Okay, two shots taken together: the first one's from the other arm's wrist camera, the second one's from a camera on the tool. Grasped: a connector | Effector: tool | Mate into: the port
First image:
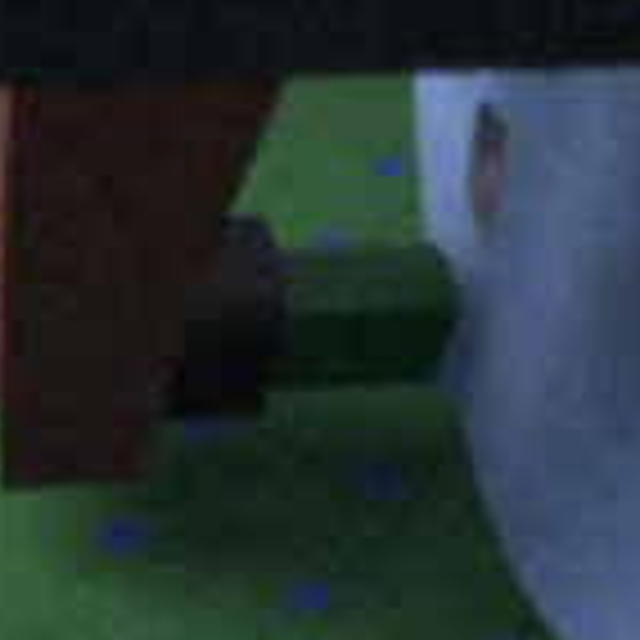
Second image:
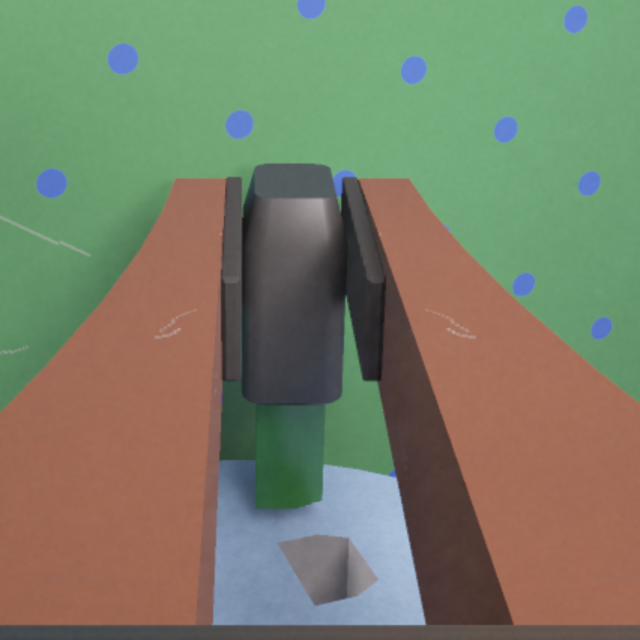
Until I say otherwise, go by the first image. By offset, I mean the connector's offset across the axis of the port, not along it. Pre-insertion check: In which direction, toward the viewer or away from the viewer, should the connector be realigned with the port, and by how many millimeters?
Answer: Toward the viewer, 8.6 mm
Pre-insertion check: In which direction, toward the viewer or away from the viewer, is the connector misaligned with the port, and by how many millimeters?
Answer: Away from the viewer, 8.6 mm
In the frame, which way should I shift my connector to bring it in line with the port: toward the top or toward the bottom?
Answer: top
